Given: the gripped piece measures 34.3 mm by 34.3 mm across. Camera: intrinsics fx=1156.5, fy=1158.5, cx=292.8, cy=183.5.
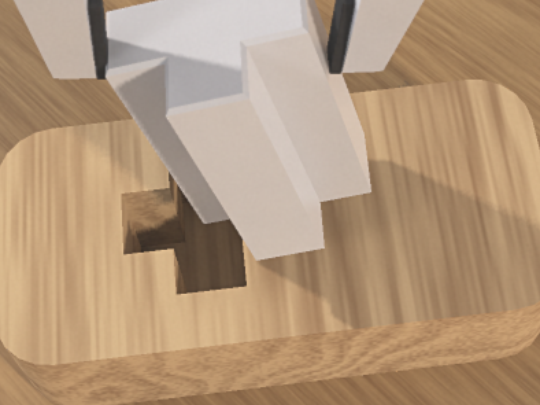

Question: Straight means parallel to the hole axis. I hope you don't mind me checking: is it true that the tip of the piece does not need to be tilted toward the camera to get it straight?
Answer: Yes

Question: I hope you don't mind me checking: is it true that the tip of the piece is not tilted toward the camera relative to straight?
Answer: No

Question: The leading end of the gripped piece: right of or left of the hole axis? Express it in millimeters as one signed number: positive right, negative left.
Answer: 17.3

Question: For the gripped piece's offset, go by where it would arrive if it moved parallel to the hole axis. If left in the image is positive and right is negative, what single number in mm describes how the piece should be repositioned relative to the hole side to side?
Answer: +17.3 mm

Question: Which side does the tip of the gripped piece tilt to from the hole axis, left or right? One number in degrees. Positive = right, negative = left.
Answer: 11.1

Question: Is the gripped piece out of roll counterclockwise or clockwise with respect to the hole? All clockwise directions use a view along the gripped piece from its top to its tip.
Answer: clockwise
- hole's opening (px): [205, 213]
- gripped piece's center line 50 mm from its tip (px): [209, 31]
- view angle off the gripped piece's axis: 33.6°
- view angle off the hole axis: 28.0°
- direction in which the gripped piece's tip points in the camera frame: [0.25, 0.49, 0.84]
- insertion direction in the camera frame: [0.05, 0.48, 0.88]
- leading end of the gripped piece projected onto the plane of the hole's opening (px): [287, 203]
